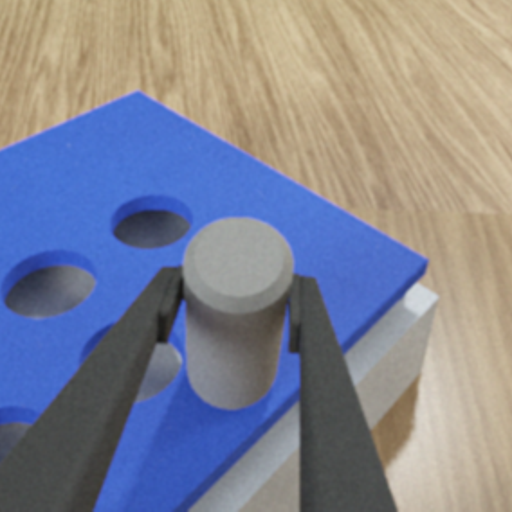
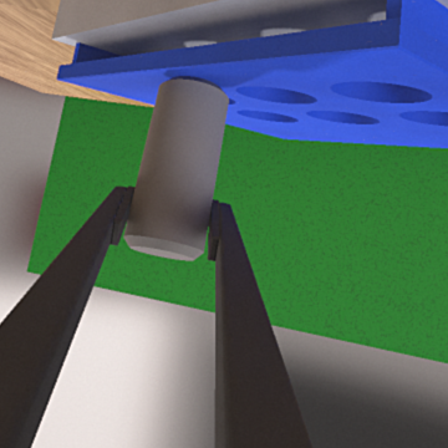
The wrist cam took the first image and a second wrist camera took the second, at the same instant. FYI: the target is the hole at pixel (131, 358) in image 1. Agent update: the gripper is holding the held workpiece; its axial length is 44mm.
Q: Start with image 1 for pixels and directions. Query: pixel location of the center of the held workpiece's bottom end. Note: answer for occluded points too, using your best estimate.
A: (232, 367)
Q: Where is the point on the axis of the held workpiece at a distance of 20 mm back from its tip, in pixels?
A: (235, 322)
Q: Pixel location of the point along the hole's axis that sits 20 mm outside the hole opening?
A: (126, 294)
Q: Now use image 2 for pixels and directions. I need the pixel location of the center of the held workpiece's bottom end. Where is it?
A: (195, 88)
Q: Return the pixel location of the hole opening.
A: (275, 95)
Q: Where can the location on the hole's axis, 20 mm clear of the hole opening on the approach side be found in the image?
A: (266, 167)
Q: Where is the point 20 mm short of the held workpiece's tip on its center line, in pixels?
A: (181, 157)
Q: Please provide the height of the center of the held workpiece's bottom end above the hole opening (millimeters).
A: 2.0
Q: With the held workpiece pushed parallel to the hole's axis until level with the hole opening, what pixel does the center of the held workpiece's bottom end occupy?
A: (196, 81)
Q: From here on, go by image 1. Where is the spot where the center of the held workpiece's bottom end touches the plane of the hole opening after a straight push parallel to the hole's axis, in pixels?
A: (232, 372)
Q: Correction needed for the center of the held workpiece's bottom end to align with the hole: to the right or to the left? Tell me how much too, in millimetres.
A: 22.1 mm left
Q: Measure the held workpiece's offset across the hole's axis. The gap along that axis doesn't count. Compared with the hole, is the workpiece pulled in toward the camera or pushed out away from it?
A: Pulled in
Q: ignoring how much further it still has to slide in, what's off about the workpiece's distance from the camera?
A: it's too close
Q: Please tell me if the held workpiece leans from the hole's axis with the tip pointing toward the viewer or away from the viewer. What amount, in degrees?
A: 13 deg away
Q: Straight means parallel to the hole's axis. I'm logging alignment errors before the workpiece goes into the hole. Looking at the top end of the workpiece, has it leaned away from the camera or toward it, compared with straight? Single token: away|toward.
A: toward
